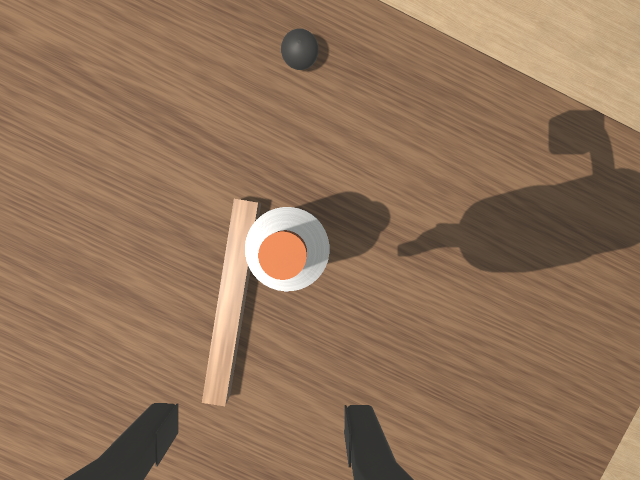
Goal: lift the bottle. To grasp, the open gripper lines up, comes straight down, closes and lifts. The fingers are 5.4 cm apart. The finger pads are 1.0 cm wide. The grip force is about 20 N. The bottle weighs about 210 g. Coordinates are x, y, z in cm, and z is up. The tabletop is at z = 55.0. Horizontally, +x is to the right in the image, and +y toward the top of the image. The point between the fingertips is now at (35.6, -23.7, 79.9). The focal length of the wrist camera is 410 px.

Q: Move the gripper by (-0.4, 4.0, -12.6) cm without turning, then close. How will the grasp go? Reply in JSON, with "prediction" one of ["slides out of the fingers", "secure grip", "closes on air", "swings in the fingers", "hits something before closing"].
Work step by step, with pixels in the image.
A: Open fingertips: (237, 256) and (323, 257)
Their height above the table: 12.3 cm
Way in: clear.
The fingers overlap it by 2.1 cm from their tips.
Width at the pads: 2.7 cm
Once gripped, the pads press on it head-on.
Weight: about 210 g
Center of mass: (290, 244), 0.3 cm horizontally from the middle of where it's gripped
The pads can hold that.
Answer: {"prediction": "secure grip"}
